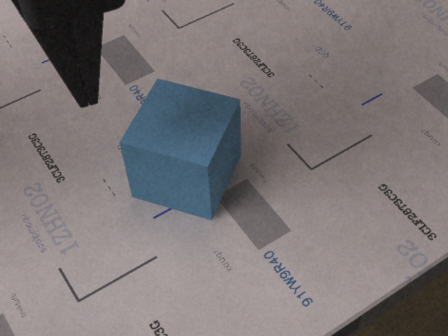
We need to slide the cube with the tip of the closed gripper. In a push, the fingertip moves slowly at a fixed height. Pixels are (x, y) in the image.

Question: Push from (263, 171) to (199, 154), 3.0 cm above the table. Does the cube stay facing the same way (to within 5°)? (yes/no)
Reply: yes
